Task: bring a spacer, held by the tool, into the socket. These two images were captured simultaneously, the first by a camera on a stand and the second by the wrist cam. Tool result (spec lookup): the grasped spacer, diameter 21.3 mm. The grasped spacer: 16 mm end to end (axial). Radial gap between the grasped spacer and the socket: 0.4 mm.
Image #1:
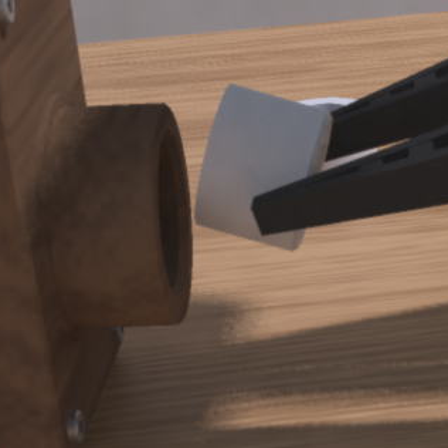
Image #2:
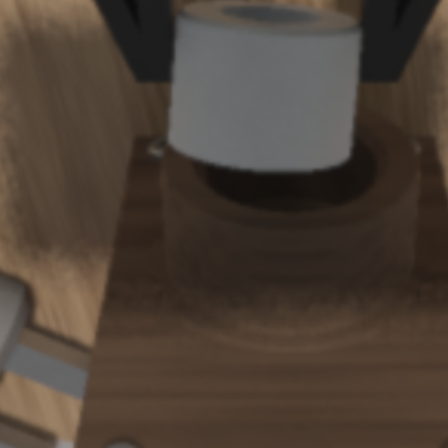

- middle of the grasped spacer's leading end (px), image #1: (214, 154)
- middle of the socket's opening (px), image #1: (174, 215)
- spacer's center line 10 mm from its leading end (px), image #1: (278, 173)
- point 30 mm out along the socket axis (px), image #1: (373, 207)
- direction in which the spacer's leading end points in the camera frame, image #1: [-0.96, -0.26, -0.04]
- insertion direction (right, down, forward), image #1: [-1.00, 0.03, 0.05]
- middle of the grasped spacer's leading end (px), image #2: (259, 144)
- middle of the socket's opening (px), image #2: (290, 155)
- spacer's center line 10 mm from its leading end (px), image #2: (266, 61)
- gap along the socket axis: 6.5 mm
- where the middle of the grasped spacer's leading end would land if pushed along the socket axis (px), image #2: (259, 190)
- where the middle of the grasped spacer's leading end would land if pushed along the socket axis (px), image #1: (171, 156)

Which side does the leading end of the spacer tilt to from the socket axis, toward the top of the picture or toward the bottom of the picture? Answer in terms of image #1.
up

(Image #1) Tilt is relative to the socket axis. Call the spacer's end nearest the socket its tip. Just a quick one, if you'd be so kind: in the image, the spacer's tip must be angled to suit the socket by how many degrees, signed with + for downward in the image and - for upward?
+18°

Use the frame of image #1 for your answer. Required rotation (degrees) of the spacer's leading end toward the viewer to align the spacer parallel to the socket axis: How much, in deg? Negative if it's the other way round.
-1

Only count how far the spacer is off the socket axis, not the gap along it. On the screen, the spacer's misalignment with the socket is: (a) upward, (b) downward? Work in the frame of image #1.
(a) upward

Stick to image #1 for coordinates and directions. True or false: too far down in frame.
False

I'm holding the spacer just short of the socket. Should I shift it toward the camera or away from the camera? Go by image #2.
I should shift it away from the camera.

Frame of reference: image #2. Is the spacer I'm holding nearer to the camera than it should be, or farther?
It's nearer than it should be.

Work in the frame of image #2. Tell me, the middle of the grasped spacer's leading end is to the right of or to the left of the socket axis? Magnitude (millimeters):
left, 3.7 mm
